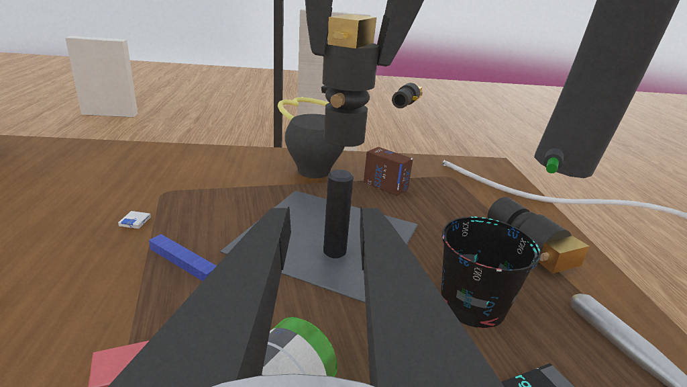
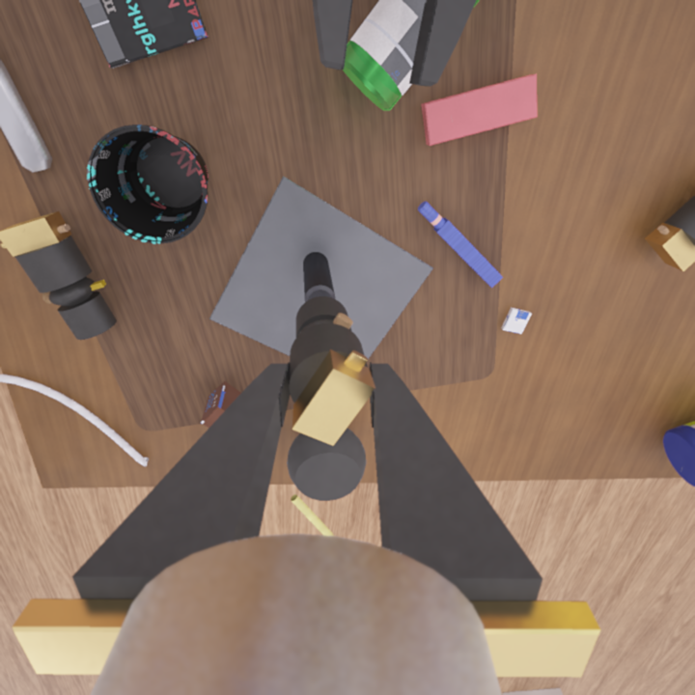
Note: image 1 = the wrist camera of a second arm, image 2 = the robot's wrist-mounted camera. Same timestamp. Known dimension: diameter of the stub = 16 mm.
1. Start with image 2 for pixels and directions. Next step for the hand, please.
It's lined up and straight, so push it straight on.

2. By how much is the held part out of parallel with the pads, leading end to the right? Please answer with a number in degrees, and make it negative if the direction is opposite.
-6

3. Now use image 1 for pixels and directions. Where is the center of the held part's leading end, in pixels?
(344, 139)

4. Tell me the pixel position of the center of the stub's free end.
(341, 173)

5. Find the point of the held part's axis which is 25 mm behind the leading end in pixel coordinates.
(347, 98)

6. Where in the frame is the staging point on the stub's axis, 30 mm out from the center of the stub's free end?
(344, 127)

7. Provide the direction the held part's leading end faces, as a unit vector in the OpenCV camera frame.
[-0.07, 0.89, 0.46]

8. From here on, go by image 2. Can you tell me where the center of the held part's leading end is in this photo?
(322, 320)

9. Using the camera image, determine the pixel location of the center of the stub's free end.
(320, 301)

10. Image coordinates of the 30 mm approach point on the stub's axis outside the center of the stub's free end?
(323, 327)

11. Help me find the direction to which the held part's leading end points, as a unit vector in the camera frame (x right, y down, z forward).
[-0.10, -0.49, 0.87]

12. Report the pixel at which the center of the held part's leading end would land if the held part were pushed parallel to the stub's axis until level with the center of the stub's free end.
(319, 301)

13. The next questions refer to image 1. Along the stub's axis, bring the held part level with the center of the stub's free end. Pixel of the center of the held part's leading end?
(341, 173)
